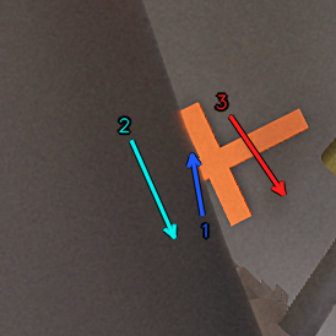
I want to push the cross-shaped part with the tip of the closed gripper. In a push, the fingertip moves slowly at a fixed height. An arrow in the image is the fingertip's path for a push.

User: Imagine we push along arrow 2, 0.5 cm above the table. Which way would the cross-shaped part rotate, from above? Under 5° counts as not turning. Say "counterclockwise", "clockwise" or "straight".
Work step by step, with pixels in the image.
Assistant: The push goes from (131, 141) to (173, 236).
In the image, it goes mostly down.
The center of mass is at (215, 163).
The push's line passes left of the center of mass.
Pushing down, left of the center of mass, turns it counterclockwise.
Answer: counterclockwise
